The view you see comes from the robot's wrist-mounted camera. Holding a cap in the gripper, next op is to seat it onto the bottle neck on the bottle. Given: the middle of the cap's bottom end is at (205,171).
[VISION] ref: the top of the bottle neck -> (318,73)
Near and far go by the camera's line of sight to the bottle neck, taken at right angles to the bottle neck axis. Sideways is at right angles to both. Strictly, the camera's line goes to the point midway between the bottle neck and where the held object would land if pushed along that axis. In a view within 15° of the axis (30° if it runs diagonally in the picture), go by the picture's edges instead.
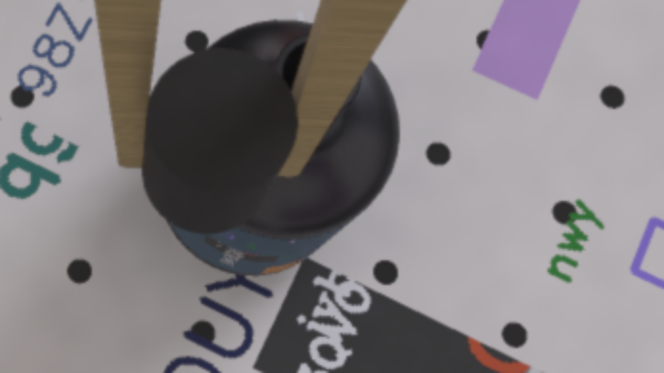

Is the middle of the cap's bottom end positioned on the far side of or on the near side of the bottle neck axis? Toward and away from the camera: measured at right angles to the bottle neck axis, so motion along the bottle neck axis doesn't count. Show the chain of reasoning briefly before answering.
Lower end at (205,171), bottle neck at (318,73)
Gap along the axis ≈ 7.1 mm
Pushed straight on, it lands at (201,181)
Its miss has a component of 149.4 px to the near side
Scale that way ≈ 5.96 px/mm
Offset = 149.4 / 5.96 = 25.1 mm
Final answer: Near side
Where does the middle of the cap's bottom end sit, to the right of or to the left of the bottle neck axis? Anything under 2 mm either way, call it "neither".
Left
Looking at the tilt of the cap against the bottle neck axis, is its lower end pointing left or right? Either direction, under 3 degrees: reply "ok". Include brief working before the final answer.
Lower end at (205,171)
20 mm back along its center line: (217,134)
If it were straight, that would be at (219,137)
The difference has a component of 3.6 px left
At about 7.46 px/mm, that's 3.6 / 7.46 = 0.5 mm
Its tail end leans asin(0.5 / 20) = 1° that way, so its lower end points right
Final answer: ok
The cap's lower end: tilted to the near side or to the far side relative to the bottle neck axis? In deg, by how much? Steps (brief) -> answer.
Lower end at (205,171)
20 mm back along its center line: (217,134)
If it were straight, that would be at (219,137)
The difference has a component of 1.5 px to the far side
At about 7.14 px/mm, that's 1.5 / 7.14 = 0.2 mm
Its tail end leans asin(0.2 / 20) = 1° that way, so its lower end points to the near side
Final answer: Near side, 1 degree
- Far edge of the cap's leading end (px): (234,117)
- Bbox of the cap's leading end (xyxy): [141, 110, 269, 234]
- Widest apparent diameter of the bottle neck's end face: 88 px
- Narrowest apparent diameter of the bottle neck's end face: 81 px
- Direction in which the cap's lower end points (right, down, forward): [0.04, 0.26, 0.96]
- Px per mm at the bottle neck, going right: 6.2
